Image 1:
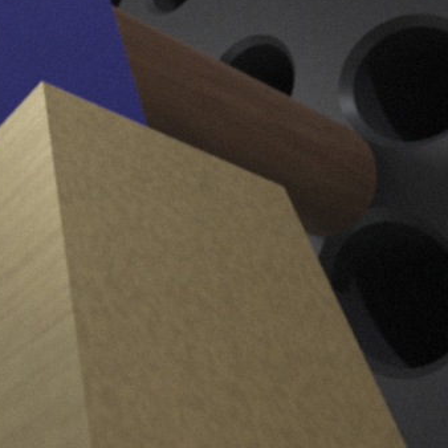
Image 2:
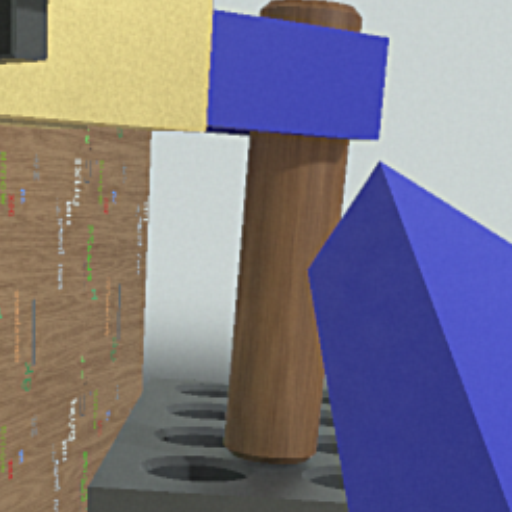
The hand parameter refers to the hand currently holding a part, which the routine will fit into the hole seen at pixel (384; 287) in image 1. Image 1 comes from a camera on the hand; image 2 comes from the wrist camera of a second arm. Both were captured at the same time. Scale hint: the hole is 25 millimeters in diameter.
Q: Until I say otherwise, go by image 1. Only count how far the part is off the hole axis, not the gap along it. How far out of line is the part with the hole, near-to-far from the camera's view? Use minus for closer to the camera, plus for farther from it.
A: +16.3 mm
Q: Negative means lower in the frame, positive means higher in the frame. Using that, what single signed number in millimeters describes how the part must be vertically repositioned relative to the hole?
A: -15.0 mm
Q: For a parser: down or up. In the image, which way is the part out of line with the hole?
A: up
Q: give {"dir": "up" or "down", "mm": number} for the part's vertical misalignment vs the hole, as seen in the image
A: {"dir": "up", "mm": 15.0}
